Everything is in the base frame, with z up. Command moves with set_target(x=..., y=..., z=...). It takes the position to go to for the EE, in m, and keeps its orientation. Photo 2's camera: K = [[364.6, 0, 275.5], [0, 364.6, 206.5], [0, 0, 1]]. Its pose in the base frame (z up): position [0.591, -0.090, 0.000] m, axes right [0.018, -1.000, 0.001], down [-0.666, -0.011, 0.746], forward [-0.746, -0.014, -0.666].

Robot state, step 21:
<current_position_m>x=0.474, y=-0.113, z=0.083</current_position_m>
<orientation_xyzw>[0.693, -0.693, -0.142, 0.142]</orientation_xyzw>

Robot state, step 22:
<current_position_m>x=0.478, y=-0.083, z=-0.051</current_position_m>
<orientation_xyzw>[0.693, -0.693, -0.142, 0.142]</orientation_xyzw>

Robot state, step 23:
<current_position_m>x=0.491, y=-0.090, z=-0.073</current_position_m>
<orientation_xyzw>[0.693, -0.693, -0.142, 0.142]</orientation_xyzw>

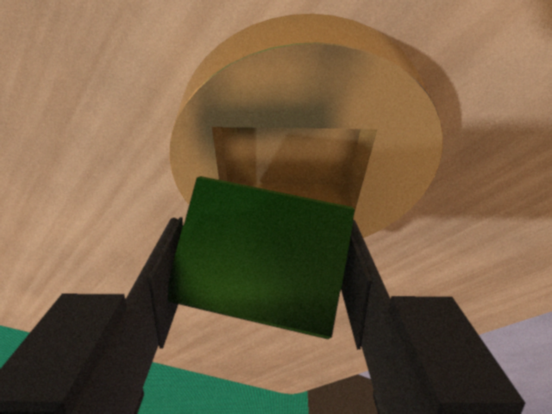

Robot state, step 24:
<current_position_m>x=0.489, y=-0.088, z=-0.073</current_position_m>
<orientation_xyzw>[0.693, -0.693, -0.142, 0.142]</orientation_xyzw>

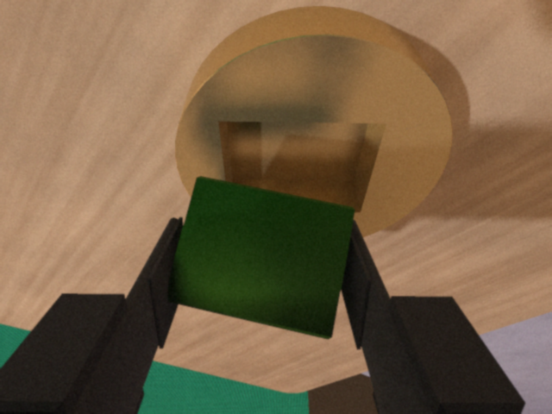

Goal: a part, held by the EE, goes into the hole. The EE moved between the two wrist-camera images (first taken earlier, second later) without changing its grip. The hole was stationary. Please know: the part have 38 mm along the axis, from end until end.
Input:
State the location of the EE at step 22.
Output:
x=0.478, y=-0.083, z=-0.051

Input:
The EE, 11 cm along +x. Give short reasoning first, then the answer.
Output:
Now at x=0.489, y=-0.088, z=-0.073
Move by x=0.110, y=0.000, z=0.000
x: 0.489 + 0.110 = 0.599
y: -0.088 + 0.000 = -0.088
z: -0.073 + 0.000 = -0.073
Final answer: set_target(x=0.599, y=-0.088, z=-0.073)

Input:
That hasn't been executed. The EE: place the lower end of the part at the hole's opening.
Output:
set_target(x=0.489, y=-0.096, z=-0.089)
